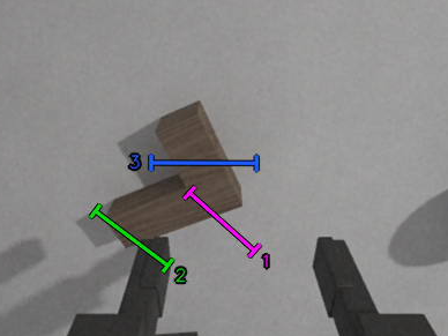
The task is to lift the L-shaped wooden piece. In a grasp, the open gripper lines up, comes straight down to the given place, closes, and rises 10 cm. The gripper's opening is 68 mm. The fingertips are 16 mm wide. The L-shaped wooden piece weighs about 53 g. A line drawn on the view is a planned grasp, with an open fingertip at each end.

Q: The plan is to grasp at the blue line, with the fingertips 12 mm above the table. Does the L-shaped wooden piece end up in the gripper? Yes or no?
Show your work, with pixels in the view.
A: Open fingertips: [151, 162] and [256, 163]
Way in: clear.
The fingers overlap it by 14 mm from their tips.
Width at the pads: 36 mm
Once gripped, the pads press on it head-on.
Weight: about 53 g
Center of mass: [180, 185], 23 mm horizontally from the middle of where it's gripped
The pads can hold that.
Answer: Yes
